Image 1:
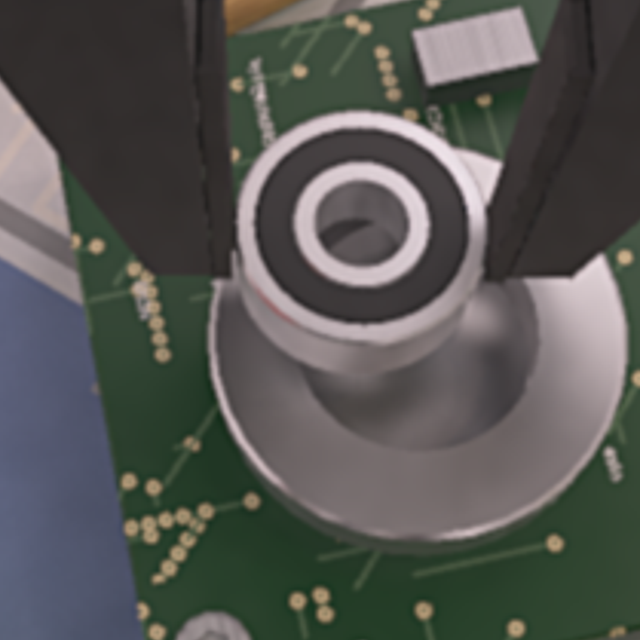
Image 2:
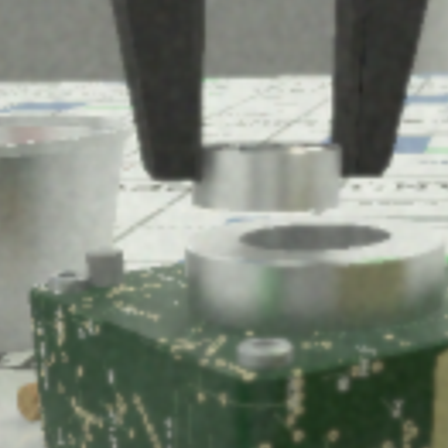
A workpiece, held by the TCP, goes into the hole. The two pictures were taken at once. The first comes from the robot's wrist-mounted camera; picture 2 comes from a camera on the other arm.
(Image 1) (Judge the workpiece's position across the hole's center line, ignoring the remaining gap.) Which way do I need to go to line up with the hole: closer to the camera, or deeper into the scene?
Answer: Closer to the camera.
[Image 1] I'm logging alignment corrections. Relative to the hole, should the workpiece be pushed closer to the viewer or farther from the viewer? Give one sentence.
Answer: It should be pushed closer to the viewer.
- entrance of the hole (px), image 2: [314, 236]
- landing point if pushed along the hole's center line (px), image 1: [355, 275]
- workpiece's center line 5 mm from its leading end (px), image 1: [359, 234]
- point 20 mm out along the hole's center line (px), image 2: [315, 66]
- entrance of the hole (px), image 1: [416, 331]
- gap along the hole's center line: 3.7 mm
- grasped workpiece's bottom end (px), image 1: [355, 259]
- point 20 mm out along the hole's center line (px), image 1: [430, 243]
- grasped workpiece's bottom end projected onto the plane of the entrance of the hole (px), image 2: [265, 234]
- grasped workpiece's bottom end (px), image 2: [265, 204]
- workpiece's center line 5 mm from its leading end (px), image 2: [266, 163]
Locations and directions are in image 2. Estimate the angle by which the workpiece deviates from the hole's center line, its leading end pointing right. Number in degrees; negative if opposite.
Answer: -2
